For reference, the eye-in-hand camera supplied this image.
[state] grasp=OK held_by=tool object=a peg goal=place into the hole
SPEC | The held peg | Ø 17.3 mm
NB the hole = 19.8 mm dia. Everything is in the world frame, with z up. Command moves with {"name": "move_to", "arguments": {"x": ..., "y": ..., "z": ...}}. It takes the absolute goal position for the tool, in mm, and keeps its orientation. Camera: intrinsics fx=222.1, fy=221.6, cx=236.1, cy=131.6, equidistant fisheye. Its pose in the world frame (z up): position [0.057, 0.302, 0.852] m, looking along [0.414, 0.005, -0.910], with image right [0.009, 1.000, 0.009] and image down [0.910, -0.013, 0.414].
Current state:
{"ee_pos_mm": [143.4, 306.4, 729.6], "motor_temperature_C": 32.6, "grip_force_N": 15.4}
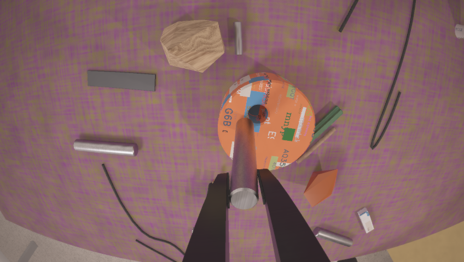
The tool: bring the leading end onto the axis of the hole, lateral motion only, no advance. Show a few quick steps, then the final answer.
Now at [143.4, 306.4, 729.6]
Move by [-10.2, 12.8, 0.0]
x: 143.4 - 10.2 = 133.2
y: 306.4 + 12.8 = 319.2
z: 729.6 + 0.0 = 729.6
Final answer: {"name": "move_to", "arguments": {"x": 133.2, "y": 319.2, "z": 729.6}}

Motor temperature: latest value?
32.6 C
